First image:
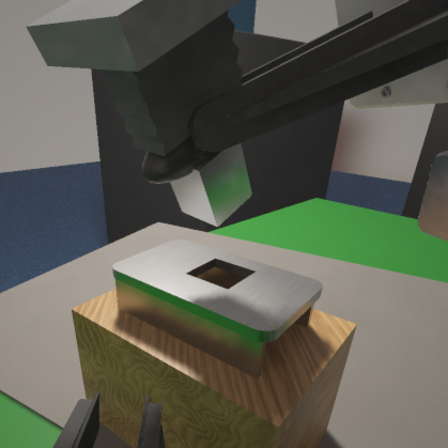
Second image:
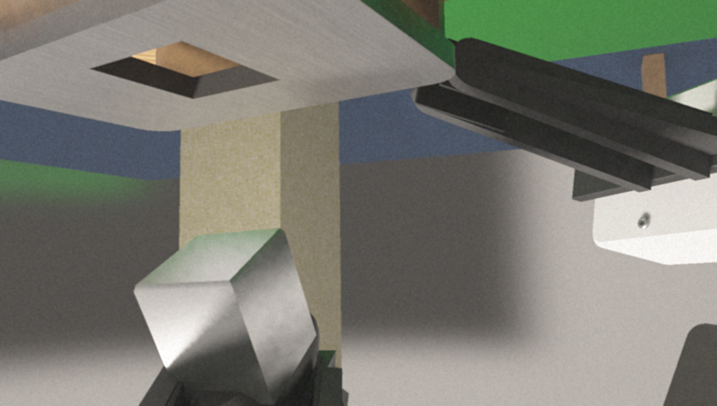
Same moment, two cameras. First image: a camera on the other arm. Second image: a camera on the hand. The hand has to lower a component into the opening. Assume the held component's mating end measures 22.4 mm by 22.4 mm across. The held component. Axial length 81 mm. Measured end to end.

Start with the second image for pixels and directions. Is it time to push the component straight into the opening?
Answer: Not yet. Swing the component's tail end 19 degrees to the left and 21 degrees toward the viewer, pivoting on its tip. Turn it 10 degrees anticlockwise, as seen from its tail end. Move the component 5 mm to the left and 5 mm toward the viewer. Then slide it straight in.
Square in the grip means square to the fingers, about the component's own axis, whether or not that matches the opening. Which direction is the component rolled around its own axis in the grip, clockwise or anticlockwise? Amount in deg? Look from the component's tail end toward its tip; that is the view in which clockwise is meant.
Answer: 19 degrees anticlockwise
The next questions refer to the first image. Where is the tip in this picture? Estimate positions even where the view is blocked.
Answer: (216, 204)
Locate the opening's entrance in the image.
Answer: (221, 272)
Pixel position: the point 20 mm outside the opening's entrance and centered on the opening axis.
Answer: (223, 234)
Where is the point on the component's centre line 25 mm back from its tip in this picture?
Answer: (200, 154)
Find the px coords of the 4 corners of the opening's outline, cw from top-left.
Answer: (185, 273), (215, 258), (256, 271), (228, 289)
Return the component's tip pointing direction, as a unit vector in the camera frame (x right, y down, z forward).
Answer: [0.31, 0.61, 0.73]
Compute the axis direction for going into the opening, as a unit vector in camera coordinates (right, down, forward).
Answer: [-0.01, 0.87, 0.48]
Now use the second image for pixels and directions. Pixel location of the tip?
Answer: (211, 255)
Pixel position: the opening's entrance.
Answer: (188, 74)
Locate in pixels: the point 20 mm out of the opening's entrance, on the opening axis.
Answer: (187, 175)
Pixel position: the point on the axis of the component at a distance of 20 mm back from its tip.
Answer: (241, 337)
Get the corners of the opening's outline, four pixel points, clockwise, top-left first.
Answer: (88, 68), (181, 40), (280, 80), (193, 99)
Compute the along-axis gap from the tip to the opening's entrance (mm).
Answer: 35
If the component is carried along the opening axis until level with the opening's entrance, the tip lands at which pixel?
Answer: (212, 83)
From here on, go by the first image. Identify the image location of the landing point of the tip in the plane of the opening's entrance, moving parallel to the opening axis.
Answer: (212, 276)
